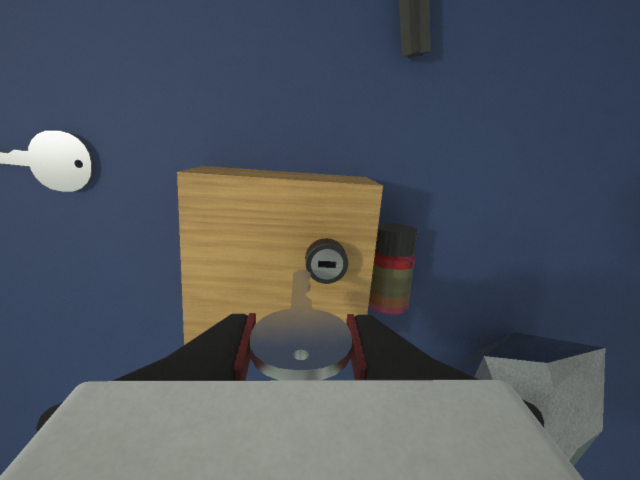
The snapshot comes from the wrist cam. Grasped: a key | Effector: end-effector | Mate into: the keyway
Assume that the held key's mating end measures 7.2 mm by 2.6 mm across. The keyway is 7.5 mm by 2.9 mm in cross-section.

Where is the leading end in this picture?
(302, 272)
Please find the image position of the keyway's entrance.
(327, 264)
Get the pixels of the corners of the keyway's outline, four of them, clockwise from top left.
(318, 260), (336, 261), (335, 268), (317, 267)
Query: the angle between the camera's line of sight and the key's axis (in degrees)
25°
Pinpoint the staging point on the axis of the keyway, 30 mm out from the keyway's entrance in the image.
(334, 296)
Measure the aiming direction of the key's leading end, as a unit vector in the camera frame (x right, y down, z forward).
[-0.04, -0.34, 0.94]
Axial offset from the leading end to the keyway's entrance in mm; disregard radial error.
2.7 mm
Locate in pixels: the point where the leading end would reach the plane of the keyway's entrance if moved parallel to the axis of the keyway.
(302, 270)
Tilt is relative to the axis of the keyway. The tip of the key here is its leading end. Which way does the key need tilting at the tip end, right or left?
Left
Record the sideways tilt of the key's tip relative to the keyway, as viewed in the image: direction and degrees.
Right, 2°
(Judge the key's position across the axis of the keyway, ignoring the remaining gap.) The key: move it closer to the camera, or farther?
Closer
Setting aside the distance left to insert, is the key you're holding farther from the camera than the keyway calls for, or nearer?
Farther
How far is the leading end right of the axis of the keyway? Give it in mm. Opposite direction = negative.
-10.3
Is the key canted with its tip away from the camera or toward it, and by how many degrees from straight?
Tip toward the camera, 4°
